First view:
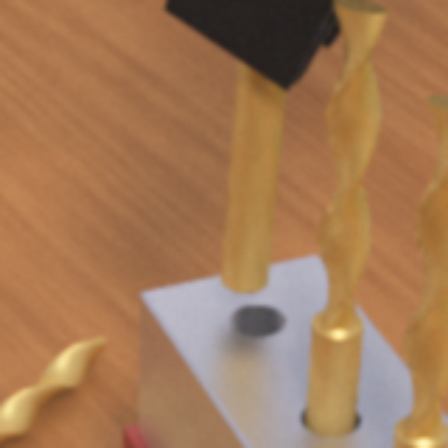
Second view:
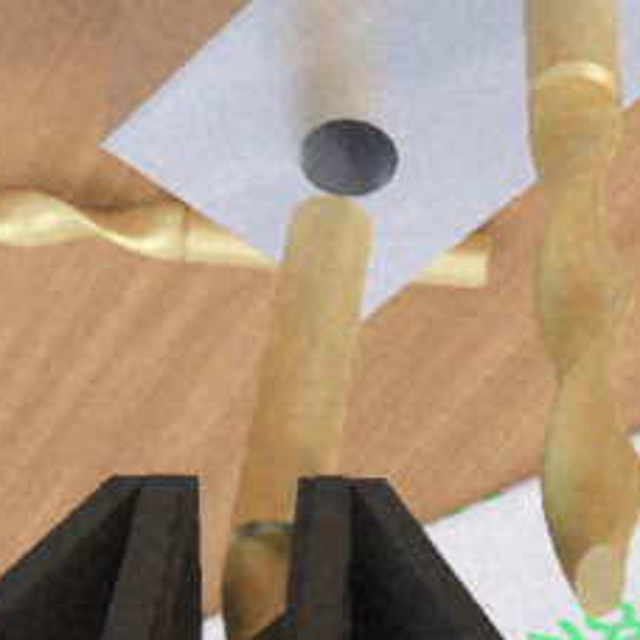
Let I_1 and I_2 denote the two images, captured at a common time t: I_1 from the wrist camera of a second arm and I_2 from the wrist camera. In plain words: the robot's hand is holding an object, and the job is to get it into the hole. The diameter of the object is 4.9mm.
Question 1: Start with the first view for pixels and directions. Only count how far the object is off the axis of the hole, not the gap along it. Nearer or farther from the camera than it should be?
farther

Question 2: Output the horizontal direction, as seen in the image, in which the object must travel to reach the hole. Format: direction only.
right

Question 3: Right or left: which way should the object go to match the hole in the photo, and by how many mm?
Right, 1.5 mm

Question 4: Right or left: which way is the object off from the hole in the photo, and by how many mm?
Left, 1.5 mm

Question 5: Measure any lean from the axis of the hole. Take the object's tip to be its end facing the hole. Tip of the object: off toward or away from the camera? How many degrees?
Toward, 4.6°

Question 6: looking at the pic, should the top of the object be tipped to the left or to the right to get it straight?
left

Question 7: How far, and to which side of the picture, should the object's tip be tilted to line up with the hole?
2.2° to the right

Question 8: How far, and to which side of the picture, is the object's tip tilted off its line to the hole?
2.2° to the left
